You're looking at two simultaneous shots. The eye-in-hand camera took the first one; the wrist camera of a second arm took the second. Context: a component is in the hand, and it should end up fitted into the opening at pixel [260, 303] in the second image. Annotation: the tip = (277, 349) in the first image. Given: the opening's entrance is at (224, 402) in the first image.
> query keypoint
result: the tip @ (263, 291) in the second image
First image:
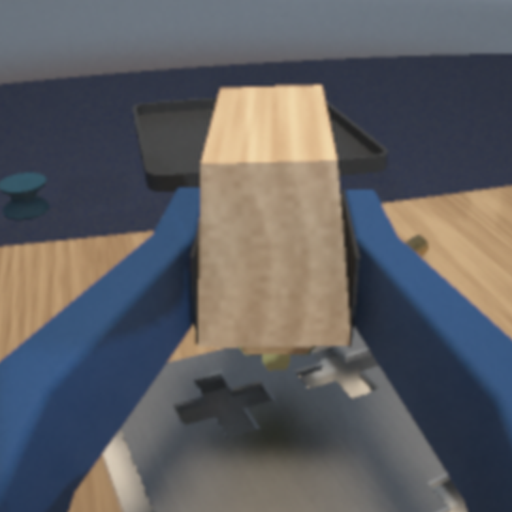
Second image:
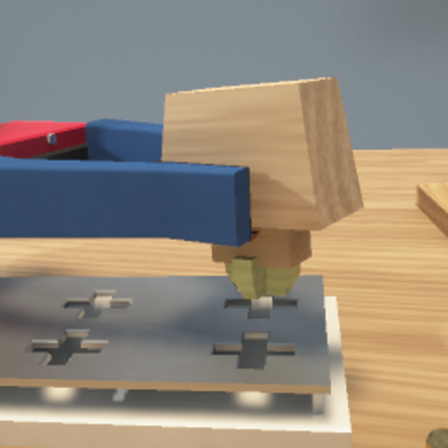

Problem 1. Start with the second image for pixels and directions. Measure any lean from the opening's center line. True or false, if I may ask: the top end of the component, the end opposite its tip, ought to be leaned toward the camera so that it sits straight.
True
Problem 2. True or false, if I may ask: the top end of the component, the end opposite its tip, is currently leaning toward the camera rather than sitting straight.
False
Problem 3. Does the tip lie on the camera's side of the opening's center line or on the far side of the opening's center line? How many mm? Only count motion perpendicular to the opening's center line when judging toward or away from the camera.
17 mm to the camera's side
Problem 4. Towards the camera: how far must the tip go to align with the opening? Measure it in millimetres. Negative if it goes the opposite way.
-17
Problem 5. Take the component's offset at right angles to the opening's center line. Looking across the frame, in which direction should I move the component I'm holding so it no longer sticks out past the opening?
To the left.
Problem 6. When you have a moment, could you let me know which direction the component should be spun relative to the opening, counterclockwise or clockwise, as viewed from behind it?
Counterclockwise
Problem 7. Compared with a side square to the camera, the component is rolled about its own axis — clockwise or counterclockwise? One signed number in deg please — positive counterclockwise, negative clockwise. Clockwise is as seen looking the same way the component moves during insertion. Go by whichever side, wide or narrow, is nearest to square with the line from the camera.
-30.8
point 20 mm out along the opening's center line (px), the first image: (222, 344)
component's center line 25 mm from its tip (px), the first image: (275, 274)
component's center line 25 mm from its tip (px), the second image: (258, 218)
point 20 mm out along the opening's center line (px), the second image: (259, 251)
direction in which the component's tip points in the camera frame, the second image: [0.10, 0.96, 0.28]
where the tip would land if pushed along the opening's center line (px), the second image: (264, 322)
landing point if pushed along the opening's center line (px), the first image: (276, 381)
